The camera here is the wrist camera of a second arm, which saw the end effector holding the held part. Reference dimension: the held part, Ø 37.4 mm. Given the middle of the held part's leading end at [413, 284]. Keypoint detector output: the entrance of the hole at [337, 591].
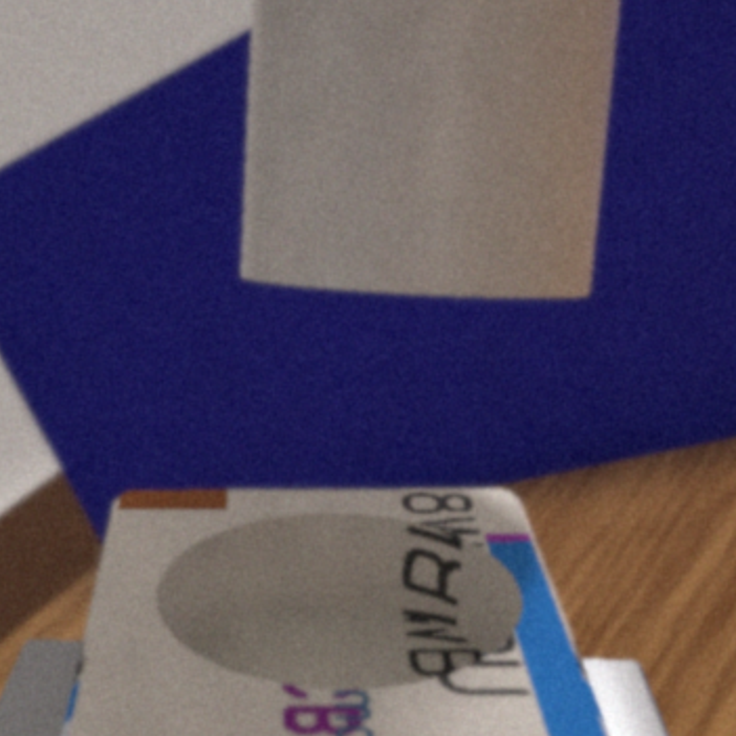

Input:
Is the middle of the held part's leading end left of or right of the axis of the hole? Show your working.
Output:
Leading end at [413, 284], hole at [337, 591]
Gap along the axis ≈ 26.1 mm
Pushed straight in, it lands at [403, 502]
Its miss has a component of 62.0 px right
Scale that way ≈ 9.1 px/mm
Offset = 62.0 / 9.1 = 6.8 mm
Answer: right
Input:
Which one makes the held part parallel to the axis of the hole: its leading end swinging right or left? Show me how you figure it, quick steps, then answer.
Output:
Leading end at [413, 284]
20 mm back along its center line: [427, 90]
If it were straight, that would be at [421, 92]
The difference has a component of 6.4 px right
At about 9.73 px/mm, that's 6.4 / 9.73 = 0.7 mm
Its rear end leans asin(0.7 / 20) = 2° that way, so its leading end points left
Answer: right
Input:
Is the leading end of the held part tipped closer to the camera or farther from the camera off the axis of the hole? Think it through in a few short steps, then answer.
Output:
If it were straight, the held part would be seen about 74° from end-on
It's seen about 87° from end-on
Its rear end leans 87 - 74 = 13° farther from the camera, so its leading end points closer to the camera
Answer: closer
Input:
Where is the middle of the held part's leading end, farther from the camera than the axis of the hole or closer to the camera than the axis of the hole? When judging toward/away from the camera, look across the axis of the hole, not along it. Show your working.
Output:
Leading end at [413, 284], hole at [337, 591]
Gap along the axis ≈ 26.1 mm
Pushed straight in, it lands at [403, 502]
Its miss has a component of 90.0 px farther from the camera
Scale that way ≈ 4.06 px/mm
Offset = 90.0 / 4.06 = 22.2 mm
Answer: farther
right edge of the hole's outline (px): [521, 597]
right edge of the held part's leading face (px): [587, 293]
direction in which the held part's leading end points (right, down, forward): [-0.04, 0.97, 0.25]
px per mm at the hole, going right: 9.7
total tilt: 13°
